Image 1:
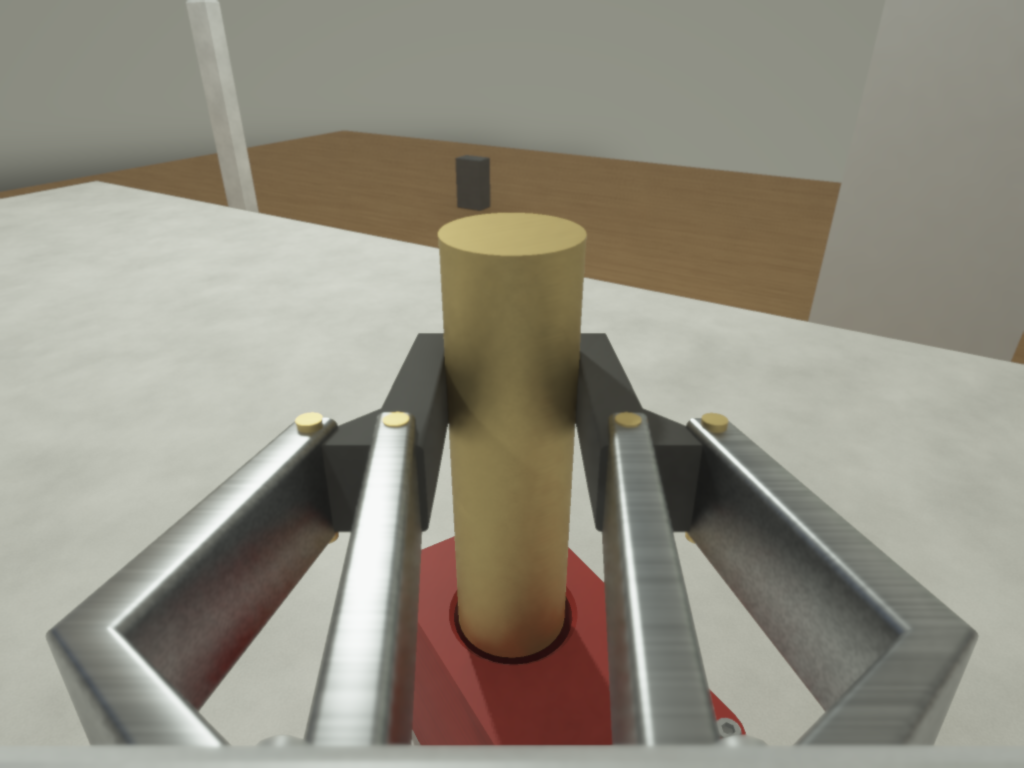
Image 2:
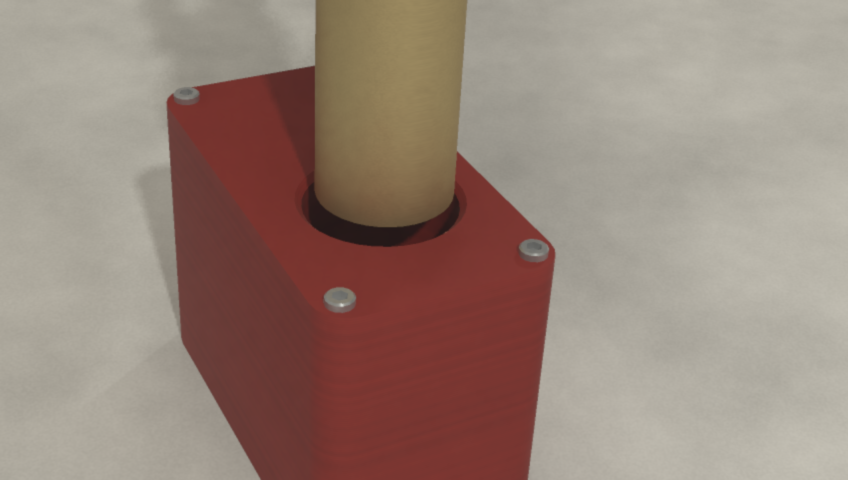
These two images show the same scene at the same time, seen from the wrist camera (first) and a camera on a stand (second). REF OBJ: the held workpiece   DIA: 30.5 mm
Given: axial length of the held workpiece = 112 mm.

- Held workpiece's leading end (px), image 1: [511, 612]
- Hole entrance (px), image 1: [513, 610]
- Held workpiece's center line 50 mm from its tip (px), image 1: [511, 473]
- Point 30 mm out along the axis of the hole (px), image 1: [513, 531]
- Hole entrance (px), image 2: [381, 198]
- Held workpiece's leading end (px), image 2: [384, 189]
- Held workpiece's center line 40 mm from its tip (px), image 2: [390, 20]
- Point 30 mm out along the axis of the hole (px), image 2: [385, 75]
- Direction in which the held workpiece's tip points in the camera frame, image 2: [-0.05, 0.83, 0.55]
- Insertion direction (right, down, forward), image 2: [-0.05, 0.83, 0.55]
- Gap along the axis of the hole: 0.001 m
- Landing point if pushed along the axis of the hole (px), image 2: [384, 194]
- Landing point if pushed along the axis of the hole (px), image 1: [511, 615]

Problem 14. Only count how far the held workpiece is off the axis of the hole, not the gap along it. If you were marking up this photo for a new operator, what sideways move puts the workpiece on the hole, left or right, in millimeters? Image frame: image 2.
Left, 1 mm

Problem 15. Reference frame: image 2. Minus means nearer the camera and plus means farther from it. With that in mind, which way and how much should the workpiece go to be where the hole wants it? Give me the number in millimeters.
-2 mm

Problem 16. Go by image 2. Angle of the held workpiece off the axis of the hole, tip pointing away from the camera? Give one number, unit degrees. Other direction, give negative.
0
